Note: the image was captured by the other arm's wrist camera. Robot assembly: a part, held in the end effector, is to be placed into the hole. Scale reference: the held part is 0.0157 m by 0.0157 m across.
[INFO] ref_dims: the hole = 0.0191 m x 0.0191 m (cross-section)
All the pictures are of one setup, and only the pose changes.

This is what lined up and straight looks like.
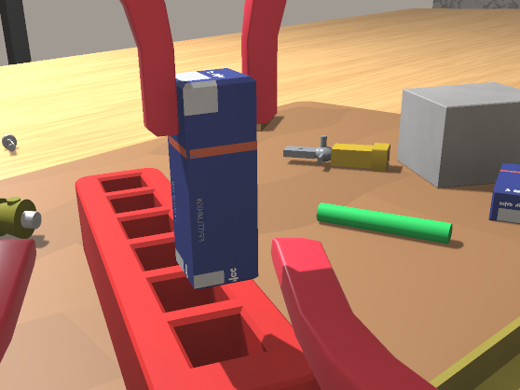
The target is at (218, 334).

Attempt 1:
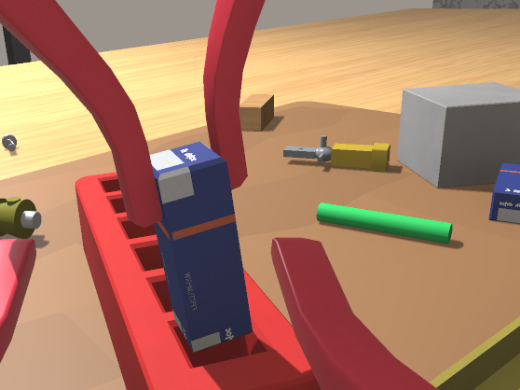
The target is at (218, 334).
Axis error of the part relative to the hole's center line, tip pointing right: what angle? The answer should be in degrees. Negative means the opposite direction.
7
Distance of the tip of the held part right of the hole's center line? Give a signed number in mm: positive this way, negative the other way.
-1.4
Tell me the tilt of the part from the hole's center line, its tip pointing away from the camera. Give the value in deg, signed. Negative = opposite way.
3

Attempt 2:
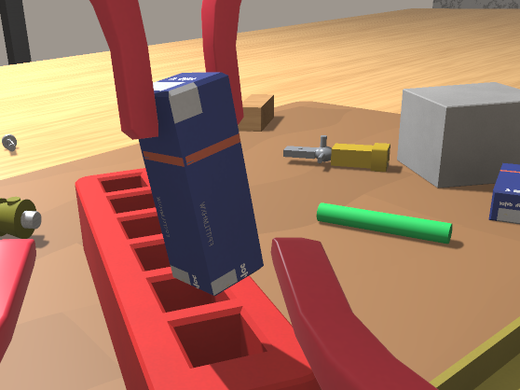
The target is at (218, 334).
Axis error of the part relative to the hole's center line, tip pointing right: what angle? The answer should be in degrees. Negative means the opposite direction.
9
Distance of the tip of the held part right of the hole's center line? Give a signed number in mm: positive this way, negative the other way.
0.6

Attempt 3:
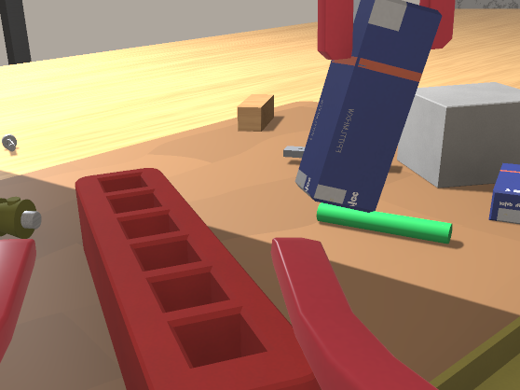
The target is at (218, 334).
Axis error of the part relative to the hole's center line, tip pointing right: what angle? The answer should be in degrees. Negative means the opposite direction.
-16
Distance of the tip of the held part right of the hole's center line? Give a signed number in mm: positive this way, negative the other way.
28.3
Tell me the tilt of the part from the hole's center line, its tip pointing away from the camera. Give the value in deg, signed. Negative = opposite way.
-9

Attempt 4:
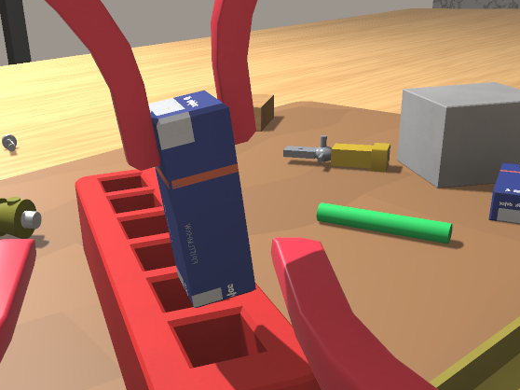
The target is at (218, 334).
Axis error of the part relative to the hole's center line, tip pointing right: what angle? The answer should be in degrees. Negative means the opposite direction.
7
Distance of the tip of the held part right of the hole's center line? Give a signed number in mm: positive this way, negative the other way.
-0.1
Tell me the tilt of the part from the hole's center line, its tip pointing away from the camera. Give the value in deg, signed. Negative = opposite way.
4

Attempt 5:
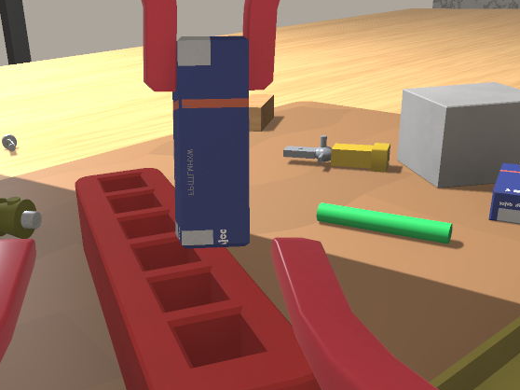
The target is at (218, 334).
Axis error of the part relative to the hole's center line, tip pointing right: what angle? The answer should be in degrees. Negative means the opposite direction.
-2
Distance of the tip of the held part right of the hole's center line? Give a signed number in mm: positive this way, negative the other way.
-0.9
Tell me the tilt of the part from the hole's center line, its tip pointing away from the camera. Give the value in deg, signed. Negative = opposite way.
-14

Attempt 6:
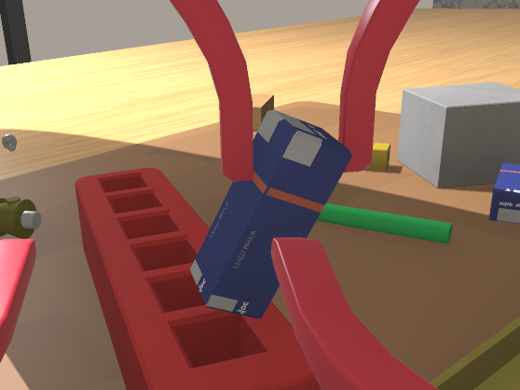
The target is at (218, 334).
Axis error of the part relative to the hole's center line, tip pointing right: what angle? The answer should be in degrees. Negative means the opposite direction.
-27
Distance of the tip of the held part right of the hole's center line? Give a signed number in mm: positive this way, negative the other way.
1.6

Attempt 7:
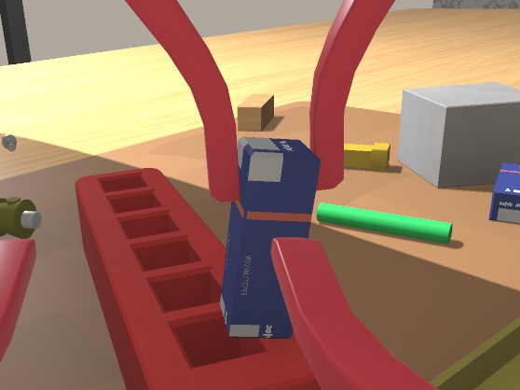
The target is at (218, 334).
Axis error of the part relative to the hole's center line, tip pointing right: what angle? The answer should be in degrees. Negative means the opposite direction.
-8
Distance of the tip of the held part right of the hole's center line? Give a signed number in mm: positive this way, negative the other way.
9.2
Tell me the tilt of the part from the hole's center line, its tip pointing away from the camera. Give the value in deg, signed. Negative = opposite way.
-2
